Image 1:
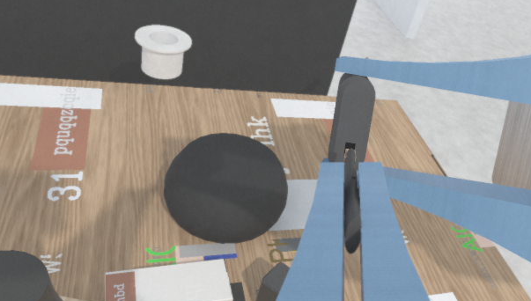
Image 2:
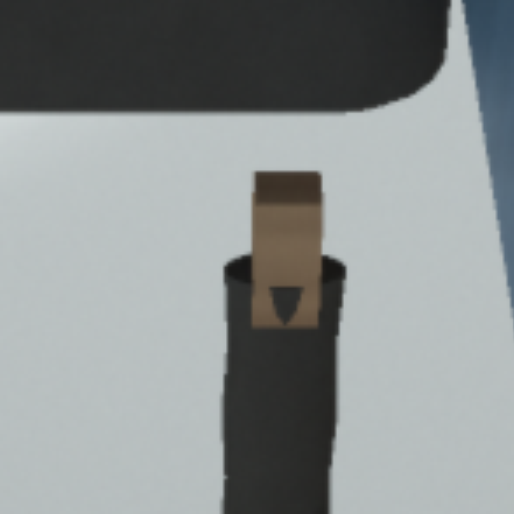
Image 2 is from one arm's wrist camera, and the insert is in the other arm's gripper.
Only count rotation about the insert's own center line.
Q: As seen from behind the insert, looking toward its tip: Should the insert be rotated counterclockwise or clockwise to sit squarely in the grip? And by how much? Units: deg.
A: counterclockwise, 9.7°
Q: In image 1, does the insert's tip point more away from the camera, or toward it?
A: away
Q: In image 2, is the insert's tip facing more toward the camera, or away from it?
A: toward
